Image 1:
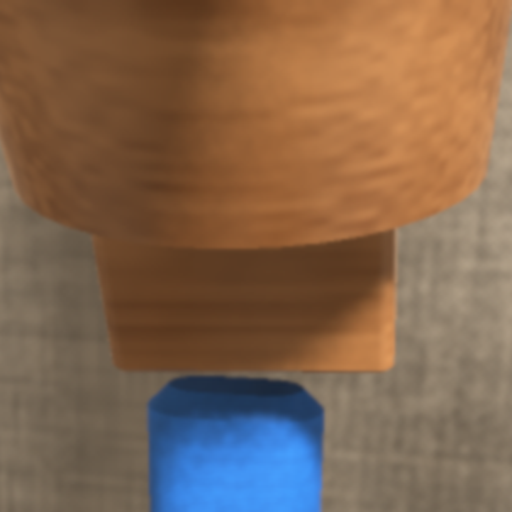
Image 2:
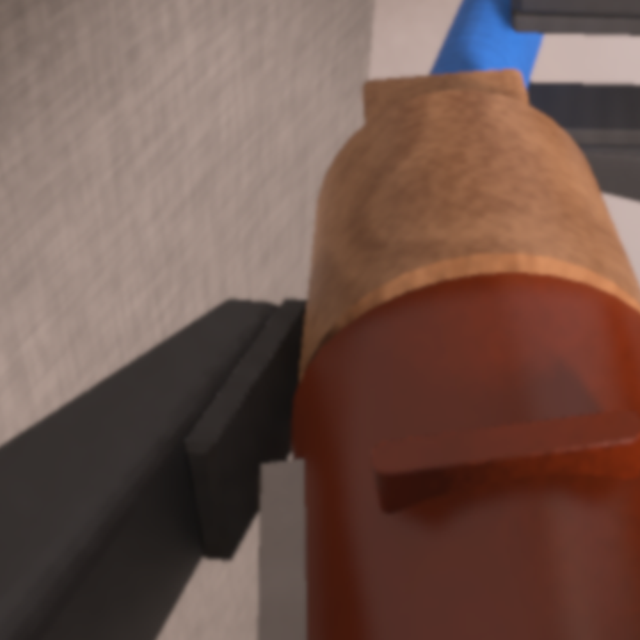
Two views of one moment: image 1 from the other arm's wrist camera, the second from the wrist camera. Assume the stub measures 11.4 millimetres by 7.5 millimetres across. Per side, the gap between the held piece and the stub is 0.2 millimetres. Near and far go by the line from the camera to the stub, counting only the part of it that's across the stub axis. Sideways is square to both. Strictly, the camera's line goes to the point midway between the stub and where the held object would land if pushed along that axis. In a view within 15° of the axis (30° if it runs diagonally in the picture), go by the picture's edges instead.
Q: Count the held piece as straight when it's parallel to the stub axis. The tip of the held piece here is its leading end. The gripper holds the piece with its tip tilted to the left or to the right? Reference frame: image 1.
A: The tip is tilted to the right.

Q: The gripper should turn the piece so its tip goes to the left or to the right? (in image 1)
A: So the tip goes to the left.

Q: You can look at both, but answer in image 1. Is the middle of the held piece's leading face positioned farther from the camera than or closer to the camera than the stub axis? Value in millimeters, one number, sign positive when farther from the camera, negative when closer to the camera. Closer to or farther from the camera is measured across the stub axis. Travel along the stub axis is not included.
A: -0.6

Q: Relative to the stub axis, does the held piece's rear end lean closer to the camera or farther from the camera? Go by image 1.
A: closer

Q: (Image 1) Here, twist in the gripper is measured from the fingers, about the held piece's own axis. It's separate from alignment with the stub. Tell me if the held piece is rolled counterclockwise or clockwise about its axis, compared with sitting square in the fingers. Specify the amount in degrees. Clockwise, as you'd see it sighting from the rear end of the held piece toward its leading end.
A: clockwise, 1°

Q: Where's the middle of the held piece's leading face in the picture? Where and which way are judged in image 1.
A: (262, 322)

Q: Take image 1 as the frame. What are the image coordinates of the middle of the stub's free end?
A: (236, 385)

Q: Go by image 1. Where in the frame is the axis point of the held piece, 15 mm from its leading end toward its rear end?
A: (243, 68)

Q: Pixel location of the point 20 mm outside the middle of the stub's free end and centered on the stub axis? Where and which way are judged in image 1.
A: (240, 38)

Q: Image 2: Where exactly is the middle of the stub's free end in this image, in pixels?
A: (457, 142)

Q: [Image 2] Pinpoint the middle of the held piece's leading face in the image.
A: (449, 155)

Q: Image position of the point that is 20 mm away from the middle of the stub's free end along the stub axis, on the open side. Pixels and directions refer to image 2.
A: (399, 293)

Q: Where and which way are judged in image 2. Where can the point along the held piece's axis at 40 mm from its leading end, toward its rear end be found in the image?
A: (513, 560)

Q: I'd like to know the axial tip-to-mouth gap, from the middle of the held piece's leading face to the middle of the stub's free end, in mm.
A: 4.2 mm

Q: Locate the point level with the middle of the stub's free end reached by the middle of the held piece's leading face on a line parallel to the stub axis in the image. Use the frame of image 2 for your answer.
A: (460, 127)

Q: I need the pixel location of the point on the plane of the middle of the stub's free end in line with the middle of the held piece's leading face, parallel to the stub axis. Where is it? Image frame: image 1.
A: (260, 388)
